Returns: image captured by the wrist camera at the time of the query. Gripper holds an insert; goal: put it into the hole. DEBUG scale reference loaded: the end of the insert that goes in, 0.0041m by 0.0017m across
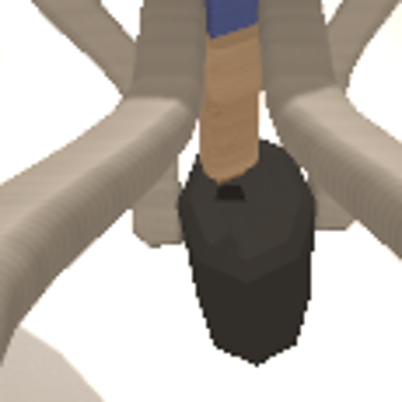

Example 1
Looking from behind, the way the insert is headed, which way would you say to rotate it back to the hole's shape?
Clockwise.
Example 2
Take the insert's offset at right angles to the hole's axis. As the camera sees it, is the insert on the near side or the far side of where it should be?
the far side
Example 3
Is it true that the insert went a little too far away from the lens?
Yes
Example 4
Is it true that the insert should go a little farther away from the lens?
No
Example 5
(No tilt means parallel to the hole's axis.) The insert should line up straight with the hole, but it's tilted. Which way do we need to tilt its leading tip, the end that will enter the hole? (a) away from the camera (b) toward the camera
a
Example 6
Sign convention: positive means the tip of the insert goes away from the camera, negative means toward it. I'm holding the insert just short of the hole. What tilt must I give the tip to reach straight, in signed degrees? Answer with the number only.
6
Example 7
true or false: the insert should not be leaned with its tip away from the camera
false
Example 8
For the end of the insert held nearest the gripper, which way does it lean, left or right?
right
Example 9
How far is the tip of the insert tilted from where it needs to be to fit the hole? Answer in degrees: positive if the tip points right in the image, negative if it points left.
-4°
